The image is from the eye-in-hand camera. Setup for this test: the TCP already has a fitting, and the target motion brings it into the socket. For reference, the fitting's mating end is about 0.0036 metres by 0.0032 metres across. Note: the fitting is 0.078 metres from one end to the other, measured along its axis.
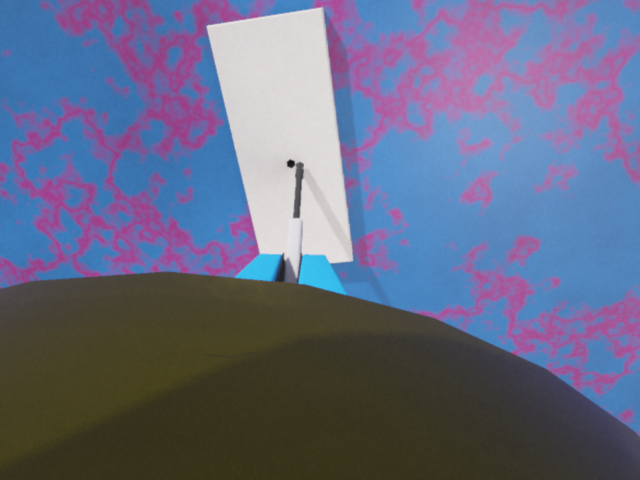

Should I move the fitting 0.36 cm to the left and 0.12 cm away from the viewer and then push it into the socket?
No. Swing the fitting's rear end 6.7 degrees to the left and 14.0 degrees toward the viewer, pivoting on its tip. Twist it 9.0 degrees anticlockwise, as seen from its rear end. Then make that move, and push it straight in.
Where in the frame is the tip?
(300, 165)
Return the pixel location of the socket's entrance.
(290, 163)
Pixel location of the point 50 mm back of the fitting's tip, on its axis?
(294, 253)
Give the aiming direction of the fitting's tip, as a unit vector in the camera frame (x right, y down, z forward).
[0.00, -0.69, 0.73]
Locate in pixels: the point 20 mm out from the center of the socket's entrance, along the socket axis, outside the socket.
(285, 181)
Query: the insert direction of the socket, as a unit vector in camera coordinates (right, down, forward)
[0.04, -0.47, 0.88]
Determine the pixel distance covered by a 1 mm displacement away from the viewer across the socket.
2.4
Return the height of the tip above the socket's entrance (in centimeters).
0.15 cm
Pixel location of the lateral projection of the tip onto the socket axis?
(290, 164)
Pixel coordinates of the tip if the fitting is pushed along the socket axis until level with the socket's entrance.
(300, 163)
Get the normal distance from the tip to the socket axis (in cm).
0.38 cm
